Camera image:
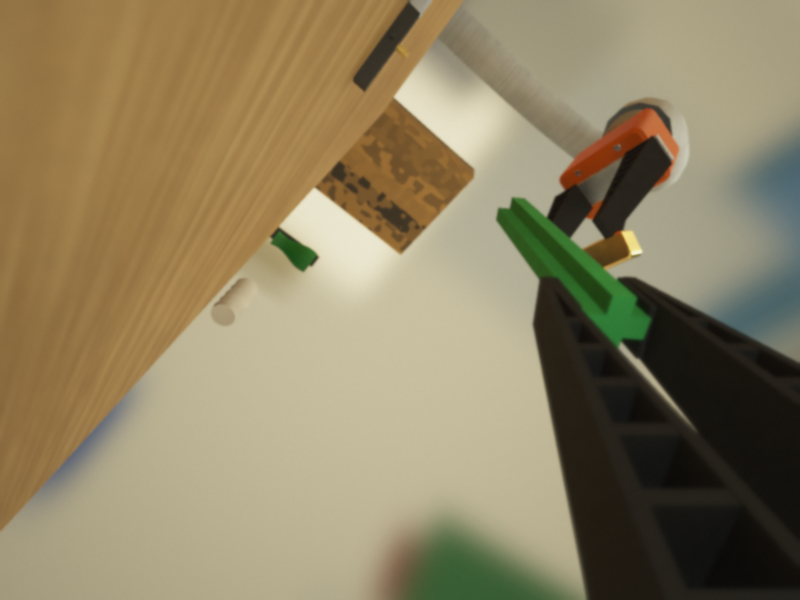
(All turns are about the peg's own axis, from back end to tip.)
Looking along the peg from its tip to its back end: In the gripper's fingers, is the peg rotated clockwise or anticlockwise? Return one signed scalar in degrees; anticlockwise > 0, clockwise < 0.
+5

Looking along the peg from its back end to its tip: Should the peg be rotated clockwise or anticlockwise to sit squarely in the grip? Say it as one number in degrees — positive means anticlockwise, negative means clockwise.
+5

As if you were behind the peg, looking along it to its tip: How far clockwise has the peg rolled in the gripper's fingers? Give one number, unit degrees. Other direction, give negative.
+5
